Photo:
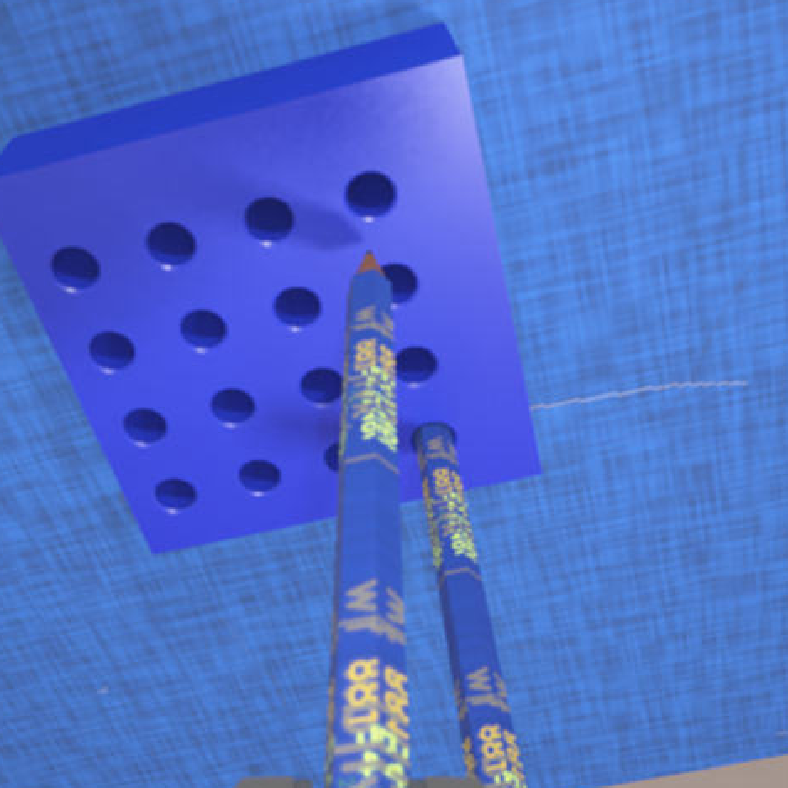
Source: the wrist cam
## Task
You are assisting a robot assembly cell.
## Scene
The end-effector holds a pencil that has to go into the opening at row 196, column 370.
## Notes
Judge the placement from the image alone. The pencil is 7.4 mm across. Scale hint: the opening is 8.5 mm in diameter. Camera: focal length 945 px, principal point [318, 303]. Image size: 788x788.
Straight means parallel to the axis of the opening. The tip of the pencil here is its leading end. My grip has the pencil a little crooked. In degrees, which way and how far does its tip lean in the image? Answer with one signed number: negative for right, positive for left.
-3°

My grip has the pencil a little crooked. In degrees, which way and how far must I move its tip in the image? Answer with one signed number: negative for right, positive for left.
3°

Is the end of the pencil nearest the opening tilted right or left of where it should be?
right

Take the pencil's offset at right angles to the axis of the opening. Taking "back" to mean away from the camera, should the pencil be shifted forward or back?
forward

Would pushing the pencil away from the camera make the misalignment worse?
Yes

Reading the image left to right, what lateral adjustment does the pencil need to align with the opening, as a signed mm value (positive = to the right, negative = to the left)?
+1.4 mm

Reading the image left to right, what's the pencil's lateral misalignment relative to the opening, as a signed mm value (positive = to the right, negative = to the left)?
-1.4 mm

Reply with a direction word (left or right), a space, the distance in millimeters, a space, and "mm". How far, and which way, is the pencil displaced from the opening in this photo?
left 1.4 mm
